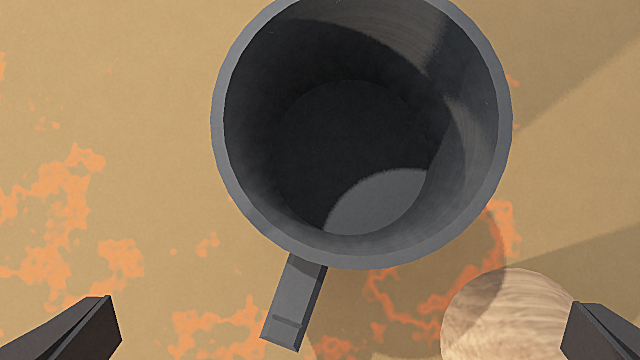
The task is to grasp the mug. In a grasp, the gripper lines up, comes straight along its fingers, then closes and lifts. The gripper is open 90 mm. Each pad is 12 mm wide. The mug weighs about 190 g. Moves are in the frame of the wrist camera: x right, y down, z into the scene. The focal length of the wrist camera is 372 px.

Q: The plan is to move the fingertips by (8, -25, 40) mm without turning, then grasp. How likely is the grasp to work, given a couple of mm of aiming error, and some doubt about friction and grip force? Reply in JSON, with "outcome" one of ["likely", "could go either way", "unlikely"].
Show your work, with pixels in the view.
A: Open fingertips: (211, 189) and (503, 190)
Their height above the table: 57 mm
Way in: clear.
The fingers overlap it by 25 mm from their tips.
Width at the pads: 72 mm
Once gripped, the pads press on it about 20° from head-on.
Weight: about 190 g
Center of mass: (346, 160)
The pads can hold that.
Answer: {"outcome": "likely"}

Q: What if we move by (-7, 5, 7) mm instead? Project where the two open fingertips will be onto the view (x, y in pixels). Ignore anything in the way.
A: (101, 329) and (510, 336)
